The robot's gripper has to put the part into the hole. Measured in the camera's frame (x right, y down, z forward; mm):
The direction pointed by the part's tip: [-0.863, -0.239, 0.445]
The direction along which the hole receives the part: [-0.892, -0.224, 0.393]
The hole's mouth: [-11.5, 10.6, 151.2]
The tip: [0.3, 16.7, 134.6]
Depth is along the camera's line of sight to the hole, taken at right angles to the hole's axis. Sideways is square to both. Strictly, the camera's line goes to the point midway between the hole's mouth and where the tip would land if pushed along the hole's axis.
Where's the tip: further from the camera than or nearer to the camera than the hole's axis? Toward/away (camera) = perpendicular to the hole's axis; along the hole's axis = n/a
nearer
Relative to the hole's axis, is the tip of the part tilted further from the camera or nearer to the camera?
further
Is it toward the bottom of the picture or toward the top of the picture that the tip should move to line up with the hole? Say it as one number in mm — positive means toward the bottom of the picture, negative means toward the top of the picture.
-4.1
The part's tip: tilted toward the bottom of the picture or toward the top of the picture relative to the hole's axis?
up
